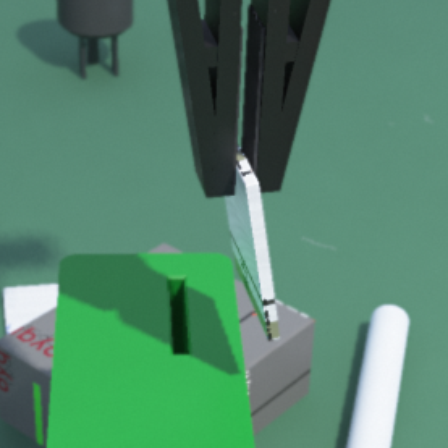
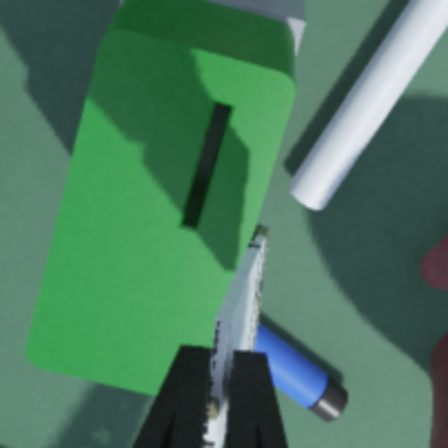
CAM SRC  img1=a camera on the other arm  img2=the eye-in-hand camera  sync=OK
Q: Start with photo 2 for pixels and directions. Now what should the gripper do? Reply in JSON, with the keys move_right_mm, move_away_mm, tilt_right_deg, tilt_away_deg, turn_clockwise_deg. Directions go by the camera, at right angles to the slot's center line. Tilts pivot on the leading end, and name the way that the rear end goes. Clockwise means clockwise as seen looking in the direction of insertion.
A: {"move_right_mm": -11.1, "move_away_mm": -15.8, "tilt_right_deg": 9, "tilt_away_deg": 2, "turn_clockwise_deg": 10}
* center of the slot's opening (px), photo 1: [178, 313]
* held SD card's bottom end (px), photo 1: [257, 302]
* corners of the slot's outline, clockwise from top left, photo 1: [168, 276], [183, 276], [189, 353], [172, 353]
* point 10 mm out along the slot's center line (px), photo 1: [179, 270]
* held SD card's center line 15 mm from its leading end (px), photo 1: [247, 233]
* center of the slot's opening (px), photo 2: [205, 167]
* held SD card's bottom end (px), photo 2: [256, 287]
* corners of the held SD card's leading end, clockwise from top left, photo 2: [257, 223], [269, 225], [254, 350], [243, 348]
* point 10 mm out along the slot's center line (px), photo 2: [201, 192]
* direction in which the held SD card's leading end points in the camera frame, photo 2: [0.14, -0.26, 0.96]
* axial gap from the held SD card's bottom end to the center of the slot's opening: 0.0124 m
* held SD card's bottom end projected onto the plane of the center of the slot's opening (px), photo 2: [258, 252]
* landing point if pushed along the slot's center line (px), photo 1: [253, 356]
